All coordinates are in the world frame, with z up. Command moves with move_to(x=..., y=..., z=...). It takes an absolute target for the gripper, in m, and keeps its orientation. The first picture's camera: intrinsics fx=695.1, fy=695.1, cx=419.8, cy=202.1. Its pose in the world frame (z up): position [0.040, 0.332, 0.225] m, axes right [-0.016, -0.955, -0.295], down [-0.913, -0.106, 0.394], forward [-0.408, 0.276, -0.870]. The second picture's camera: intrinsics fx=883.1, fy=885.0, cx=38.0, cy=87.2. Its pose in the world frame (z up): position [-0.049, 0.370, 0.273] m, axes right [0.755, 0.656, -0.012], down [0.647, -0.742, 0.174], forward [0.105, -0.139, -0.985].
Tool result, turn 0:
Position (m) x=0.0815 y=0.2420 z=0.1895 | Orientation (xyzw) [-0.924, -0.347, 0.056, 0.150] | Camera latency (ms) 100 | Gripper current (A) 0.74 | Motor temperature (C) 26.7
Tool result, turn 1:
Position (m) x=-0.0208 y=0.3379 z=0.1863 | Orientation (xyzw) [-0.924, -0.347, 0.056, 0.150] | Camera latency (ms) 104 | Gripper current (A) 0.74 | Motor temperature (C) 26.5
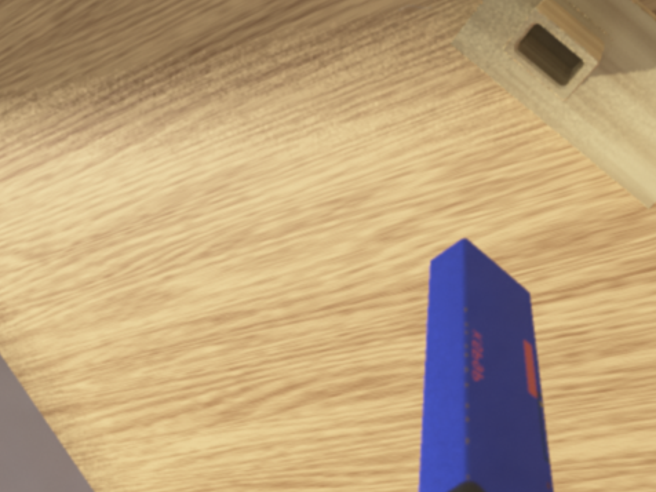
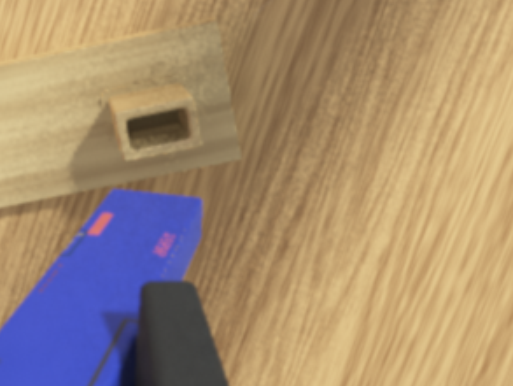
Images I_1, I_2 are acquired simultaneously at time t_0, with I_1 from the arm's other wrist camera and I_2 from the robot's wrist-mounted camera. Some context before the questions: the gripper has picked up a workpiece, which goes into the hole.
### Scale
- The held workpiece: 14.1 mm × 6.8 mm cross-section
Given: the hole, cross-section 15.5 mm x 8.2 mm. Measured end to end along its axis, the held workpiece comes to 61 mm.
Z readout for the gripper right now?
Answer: 0.1863
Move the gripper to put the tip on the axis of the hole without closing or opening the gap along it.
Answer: move_to(x=-0.0084, y=0.3404, z=0.1863)
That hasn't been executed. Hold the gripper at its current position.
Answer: move_to(x=-0.0208, y=0.3379, z=0.1863)
